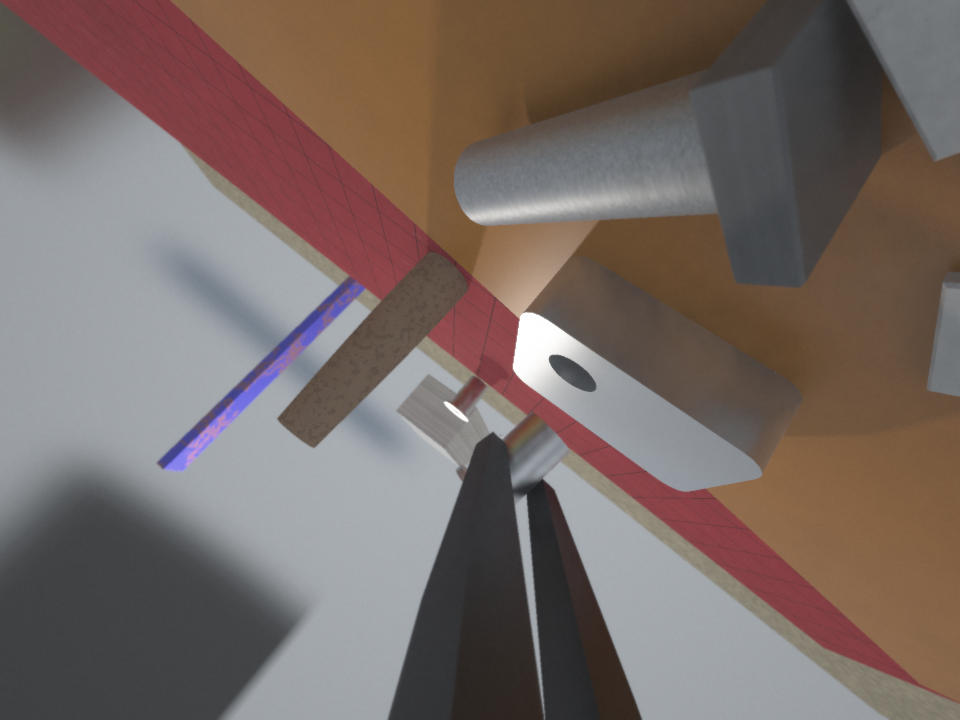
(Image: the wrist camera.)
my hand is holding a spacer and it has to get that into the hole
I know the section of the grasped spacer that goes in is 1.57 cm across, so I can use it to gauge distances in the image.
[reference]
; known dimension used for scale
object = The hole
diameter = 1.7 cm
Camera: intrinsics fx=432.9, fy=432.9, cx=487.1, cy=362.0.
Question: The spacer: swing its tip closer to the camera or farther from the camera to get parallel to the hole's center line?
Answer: Farther
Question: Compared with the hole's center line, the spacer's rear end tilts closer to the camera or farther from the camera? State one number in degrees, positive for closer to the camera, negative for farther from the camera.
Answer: -8
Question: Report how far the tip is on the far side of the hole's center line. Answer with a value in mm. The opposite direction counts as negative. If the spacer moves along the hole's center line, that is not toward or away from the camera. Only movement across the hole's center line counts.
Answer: 0.6
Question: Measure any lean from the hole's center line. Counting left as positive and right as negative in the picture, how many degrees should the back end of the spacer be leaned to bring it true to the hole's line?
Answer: -10°
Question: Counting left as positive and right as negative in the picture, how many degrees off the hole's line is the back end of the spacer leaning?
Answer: 10°
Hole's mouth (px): (571, 373)
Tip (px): (550, 431)
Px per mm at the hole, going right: 3.4
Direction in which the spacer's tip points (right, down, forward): [0.73, -0.67, 0.11]
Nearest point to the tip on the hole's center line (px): (536, 420)
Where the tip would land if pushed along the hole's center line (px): (585, 384)
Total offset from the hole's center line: 5.1 mm
